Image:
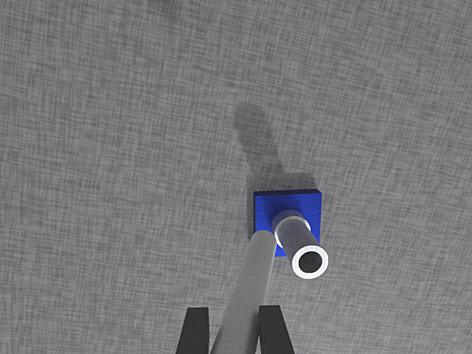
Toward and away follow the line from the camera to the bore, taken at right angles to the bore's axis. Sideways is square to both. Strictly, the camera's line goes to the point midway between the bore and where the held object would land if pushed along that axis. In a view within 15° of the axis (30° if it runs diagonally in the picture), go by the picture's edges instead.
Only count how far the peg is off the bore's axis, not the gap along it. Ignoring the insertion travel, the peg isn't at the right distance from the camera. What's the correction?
Move it farther from the camera.

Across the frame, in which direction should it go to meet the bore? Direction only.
right

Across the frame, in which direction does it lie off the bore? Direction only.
left

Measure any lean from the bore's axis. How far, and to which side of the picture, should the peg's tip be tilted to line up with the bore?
16° to the left

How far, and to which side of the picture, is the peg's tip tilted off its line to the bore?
16° to the right
